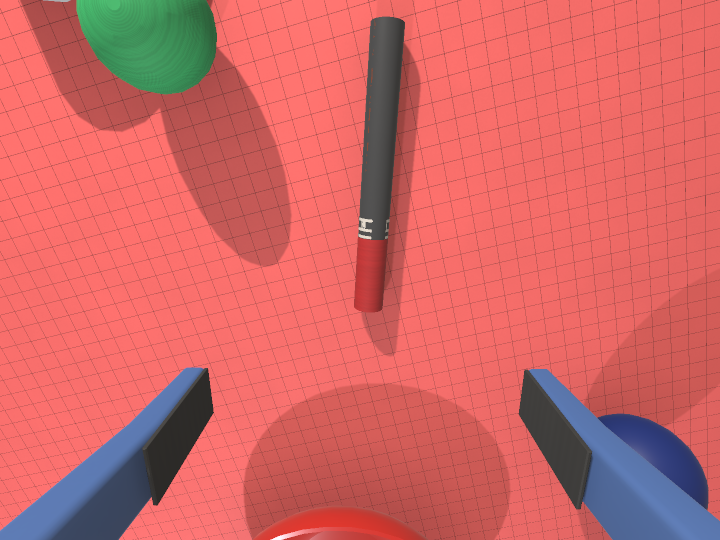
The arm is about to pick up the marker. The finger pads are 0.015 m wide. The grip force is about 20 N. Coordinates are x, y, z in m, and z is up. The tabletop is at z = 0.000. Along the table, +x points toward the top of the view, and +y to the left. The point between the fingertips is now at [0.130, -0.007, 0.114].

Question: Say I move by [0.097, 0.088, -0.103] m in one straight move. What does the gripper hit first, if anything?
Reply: Nothing

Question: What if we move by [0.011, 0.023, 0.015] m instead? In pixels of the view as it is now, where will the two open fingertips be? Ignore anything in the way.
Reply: [87, 386] and [454, 388]

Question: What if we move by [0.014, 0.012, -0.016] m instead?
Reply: [188, 322] and [468, 322]

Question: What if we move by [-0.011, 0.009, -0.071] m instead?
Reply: [254, 323] and [439, 324]

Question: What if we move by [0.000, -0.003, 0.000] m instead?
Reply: [222, 390] and [532, 392]

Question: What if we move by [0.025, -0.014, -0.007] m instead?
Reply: [260, 299] and [570, 299]

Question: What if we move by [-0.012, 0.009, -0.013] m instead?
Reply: [202, 398] and [470, 399]

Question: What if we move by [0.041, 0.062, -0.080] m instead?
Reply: [136, 209] and [325, 208]

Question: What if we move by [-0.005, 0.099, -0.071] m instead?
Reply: [62, 310] and [246, 310]
